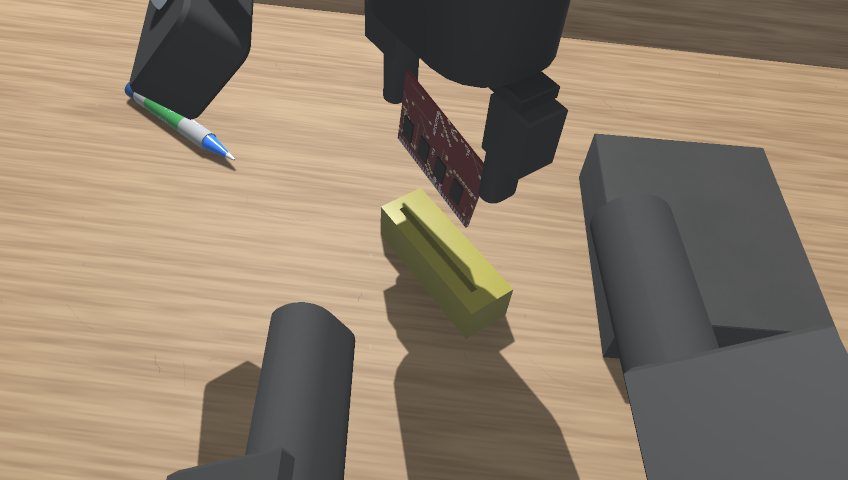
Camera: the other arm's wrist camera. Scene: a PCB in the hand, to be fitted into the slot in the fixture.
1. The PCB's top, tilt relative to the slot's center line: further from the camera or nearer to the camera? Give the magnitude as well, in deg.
11° nearer
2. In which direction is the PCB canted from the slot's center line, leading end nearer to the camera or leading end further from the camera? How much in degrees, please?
11° further
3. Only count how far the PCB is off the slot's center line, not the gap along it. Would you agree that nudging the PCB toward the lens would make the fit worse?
No
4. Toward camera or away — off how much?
23.2 mm away from the camera.
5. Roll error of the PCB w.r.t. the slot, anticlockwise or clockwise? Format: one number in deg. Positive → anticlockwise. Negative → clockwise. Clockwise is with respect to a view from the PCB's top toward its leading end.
0
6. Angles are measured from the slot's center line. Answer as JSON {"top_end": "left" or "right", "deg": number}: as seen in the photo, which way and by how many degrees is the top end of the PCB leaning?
{"top_end": "right", "deg": 4}
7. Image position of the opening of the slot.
[436, 247]
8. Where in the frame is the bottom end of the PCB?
[431, 181]
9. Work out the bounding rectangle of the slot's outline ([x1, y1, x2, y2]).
[399, 206, 477, 292]
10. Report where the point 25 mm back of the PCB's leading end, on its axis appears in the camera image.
[438, 153]
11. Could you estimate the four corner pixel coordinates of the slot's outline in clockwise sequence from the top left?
[399, 209], [404, 206], [477, 289], [471, 292]
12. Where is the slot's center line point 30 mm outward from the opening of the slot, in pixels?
[441, 209]
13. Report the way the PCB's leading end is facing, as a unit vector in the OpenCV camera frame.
[-0.12, 0.46, 0.88]
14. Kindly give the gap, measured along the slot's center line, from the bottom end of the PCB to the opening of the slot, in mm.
24.8
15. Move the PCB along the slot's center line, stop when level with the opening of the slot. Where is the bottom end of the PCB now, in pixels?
[428, 212]
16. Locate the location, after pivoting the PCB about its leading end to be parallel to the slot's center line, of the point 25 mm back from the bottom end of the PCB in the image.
[435, 145]
